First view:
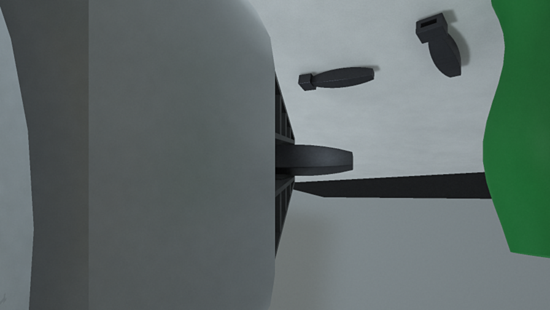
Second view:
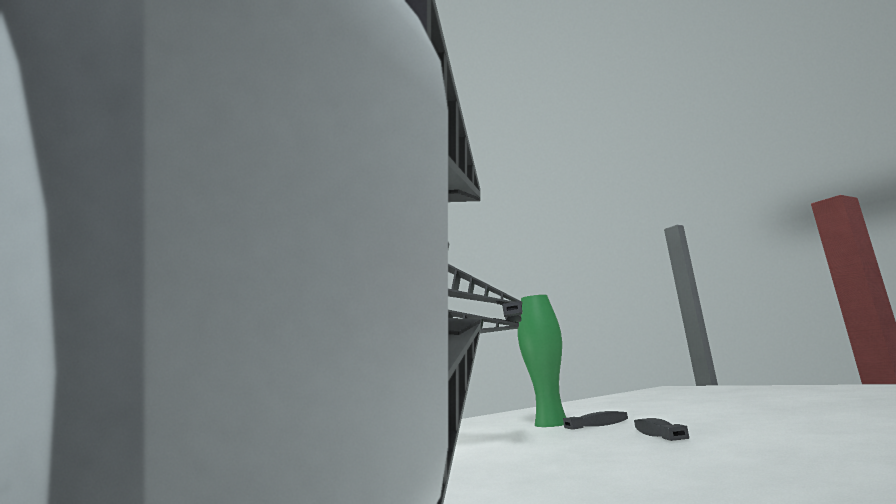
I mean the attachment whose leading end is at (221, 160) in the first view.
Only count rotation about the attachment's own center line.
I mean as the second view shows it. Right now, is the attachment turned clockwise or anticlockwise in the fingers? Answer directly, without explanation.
anticlockwise
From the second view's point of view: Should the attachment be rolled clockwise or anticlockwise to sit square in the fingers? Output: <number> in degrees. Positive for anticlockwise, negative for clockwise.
-19
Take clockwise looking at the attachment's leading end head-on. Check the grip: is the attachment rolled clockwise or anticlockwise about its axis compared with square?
anticlockwise
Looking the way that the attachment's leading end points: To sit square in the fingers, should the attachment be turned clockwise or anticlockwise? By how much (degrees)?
anticlockwise, 19°
